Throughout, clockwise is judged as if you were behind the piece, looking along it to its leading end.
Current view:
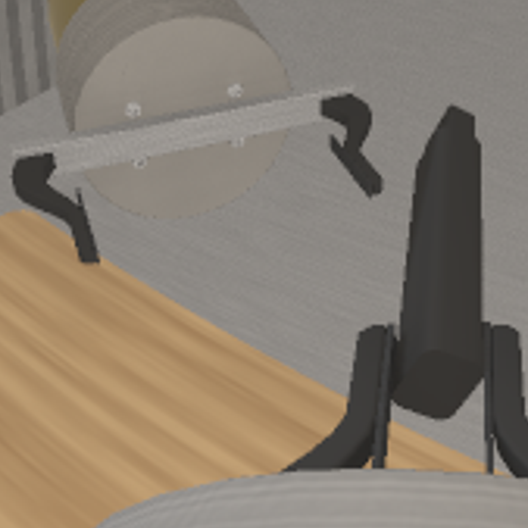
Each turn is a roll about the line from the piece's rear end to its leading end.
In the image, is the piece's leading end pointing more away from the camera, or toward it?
Away
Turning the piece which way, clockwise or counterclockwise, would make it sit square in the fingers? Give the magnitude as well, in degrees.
Counterclockwise, 30°
